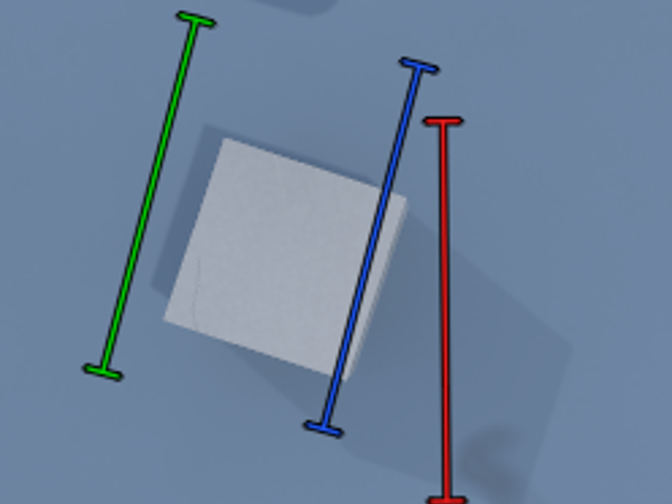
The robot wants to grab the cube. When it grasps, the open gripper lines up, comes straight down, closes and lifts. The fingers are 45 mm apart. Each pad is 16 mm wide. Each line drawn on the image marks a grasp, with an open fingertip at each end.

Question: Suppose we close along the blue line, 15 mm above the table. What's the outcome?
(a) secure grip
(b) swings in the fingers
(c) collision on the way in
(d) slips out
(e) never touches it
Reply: a
